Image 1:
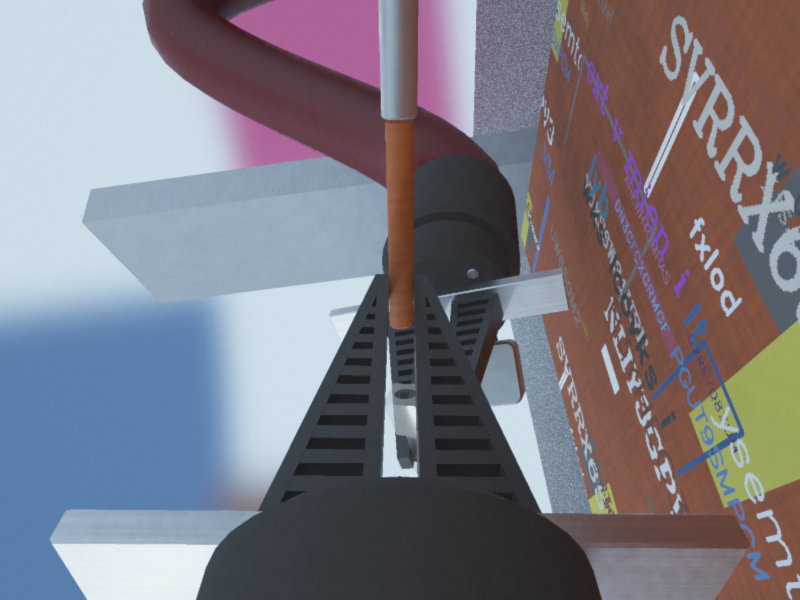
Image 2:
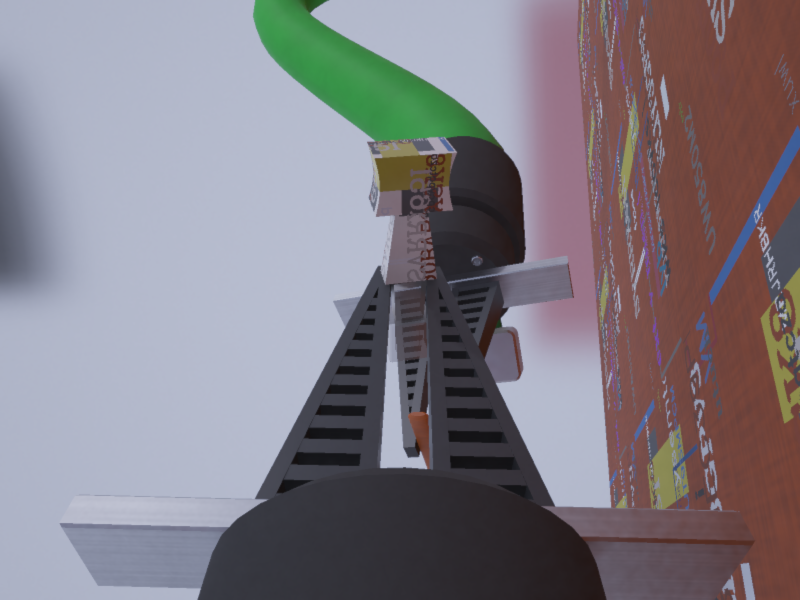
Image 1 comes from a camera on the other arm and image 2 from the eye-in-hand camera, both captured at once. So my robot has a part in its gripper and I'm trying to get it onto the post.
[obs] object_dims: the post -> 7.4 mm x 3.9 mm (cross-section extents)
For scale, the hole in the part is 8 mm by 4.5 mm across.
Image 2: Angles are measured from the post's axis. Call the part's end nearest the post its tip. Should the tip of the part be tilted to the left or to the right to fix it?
The tip should be tilted to the right.
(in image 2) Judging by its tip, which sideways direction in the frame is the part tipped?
Left
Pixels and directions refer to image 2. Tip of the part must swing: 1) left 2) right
2
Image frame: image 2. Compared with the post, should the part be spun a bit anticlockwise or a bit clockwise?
clockwise
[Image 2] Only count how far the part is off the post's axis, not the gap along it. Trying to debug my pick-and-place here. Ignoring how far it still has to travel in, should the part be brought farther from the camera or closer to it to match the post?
Closer
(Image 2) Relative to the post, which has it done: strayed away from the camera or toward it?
away
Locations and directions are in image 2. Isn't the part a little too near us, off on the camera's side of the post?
No
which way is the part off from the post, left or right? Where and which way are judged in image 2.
right
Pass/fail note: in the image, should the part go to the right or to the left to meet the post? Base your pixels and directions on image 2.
To the left
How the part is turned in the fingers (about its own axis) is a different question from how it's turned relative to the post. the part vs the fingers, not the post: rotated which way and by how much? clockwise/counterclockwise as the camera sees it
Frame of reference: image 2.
counterclockwise, 13°
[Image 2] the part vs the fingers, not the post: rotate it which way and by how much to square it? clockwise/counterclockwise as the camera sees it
clockwise, 13°
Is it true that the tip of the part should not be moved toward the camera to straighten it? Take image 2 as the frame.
No
